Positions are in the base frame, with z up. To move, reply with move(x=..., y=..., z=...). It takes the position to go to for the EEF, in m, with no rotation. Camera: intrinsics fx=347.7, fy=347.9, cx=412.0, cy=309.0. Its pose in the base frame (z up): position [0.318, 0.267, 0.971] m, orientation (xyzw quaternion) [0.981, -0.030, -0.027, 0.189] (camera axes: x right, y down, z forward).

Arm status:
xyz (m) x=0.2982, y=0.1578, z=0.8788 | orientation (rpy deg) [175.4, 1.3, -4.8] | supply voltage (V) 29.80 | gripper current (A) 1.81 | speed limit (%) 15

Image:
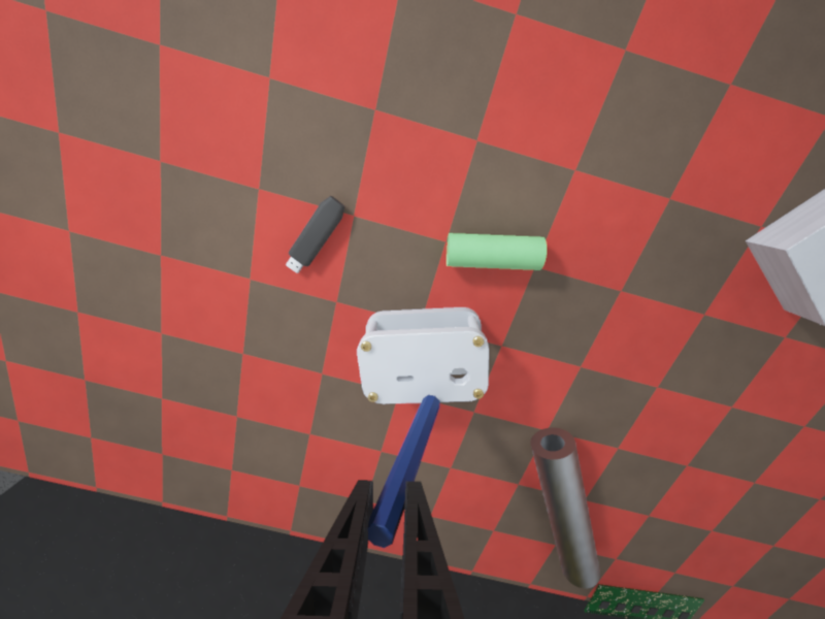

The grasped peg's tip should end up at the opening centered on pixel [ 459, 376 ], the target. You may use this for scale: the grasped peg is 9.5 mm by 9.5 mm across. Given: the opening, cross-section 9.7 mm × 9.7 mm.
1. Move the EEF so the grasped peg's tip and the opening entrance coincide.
move(x=0.3137, y=0.1720, z=0.8766)
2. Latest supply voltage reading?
29.80 V
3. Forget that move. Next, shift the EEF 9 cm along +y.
move(x=0.2982, y=0.2478, z=0.8788)
